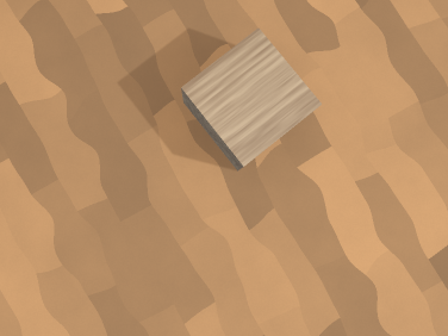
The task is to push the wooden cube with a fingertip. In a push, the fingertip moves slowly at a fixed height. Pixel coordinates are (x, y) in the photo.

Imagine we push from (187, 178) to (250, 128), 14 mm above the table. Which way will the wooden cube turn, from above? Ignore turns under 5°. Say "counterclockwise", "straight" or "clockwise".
counterclockwise
